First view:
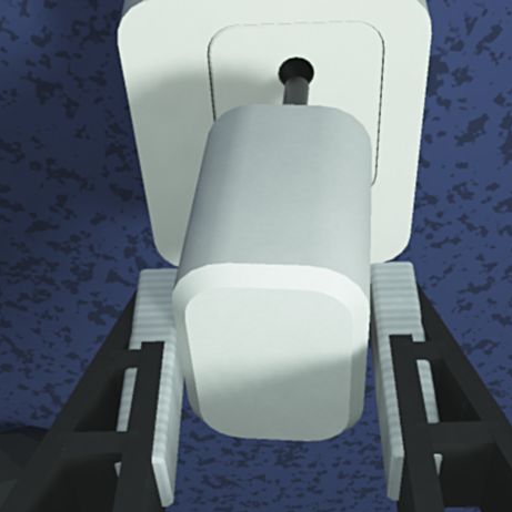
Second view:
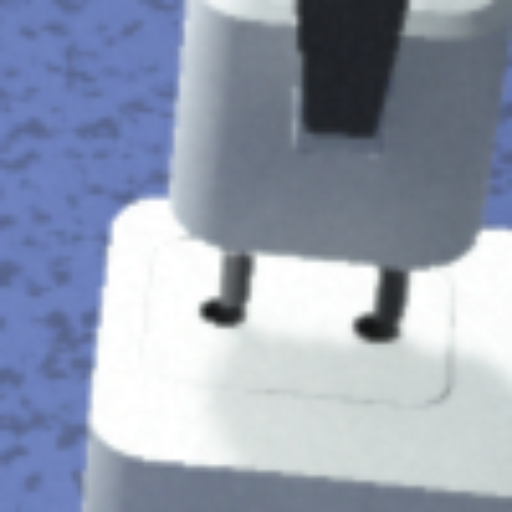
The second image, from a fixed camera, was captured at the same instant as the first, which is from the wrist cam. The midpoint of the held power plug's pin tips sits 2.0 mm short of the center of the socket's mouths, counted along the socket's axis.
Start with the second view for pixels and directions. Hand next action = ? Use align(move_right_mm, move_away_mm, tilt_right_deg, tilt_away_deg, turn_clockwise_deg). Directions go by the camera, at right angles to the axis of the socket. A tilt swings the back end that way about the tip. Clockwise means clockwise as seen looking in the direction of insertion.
align(-1.3, -0.2, 0, 5, 0)
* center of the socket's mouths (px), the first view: [297, 119]
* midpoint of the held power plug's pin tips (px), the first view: [298, 131]
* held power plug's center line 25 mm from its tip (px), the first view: [288, 221]
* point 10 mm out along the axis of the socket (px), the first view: [298, 152]
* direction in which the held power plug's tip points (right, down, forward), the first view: [0.08, -0.74, 0.66]
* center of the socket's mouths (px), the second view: [299, 319]
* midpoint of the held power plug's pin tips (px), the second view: [311, 307]
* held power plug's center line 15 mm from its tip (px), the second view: [322, 216]
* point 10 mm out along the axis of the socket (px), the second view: [306, 254]
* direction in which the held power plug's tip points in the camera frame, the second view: [0.00, 0.77, 0.64]
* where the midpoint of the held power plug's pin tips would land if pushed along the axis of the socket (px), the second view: [309, 320]
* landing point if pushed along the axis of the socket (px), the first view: [297, 125]
